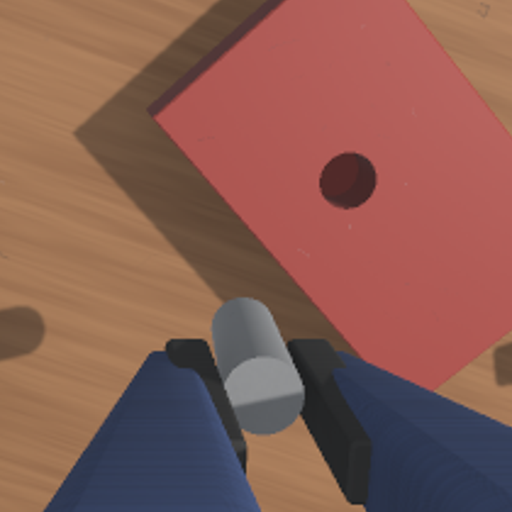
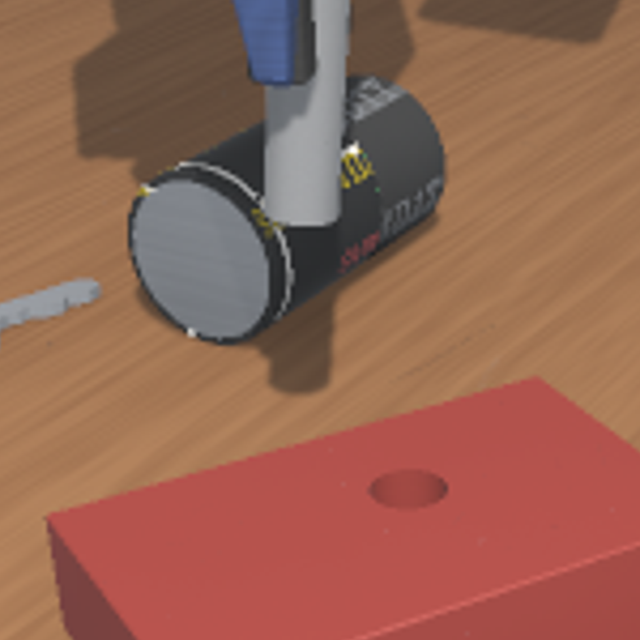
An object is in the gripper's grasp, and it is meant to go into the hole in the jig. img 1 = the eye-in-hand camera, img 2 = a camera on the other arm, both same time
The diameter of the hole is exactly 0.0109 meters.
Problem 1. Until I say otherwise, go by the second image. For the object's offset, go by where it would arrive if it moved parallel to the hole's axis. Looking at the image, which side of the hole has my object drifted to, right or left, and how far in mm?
Left, 13.1 mm
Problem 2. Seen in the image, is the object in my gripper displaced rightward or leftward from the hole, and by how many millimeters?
Leftward, 13.1 mm
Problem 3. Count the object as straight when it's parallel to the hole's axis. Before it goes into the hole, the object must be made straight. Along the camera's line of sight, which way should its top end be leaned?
Toward the camera
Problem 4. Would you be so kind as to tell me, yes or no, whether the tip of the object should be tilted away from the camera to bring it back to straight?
Yes
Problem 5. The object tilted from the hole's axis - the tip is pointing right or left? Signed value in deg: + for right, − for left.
-6
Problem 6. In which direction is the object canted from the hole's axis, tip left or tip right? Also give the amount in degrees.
Left, 6°
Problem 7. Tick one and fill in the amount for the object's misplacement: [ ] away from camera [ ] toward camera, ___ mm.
Away from camera, 28.2 mm
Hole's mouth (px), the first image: [348, 181]
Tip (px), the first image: [242, 328]
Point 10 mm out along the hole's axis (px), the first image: [361, 189]
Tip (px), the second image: [300, 213]
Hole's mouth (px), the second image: [408, 489]
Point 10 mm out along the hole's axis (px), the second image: [406, 425]
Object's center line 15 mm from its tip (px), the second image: [305, 109]
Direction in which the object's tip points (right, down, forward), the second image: [-0.09, 0.87, 0.48]
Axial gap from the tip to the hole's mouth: 29.6 mm
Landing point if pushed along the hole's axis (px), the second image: [313, 398]
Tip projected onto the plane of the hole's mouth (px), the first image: [220, 284]
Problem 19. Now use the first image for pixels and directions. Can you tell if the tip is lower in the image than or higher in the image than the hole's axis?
Lower
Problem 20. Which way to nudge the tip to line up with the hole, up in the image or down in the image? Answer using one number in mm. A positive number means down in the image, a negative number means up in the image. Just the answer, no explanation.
-20.4
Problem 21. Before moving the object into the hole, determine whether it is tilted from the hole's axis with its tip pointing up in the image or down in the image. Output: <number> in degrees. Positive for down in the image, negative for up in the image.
5
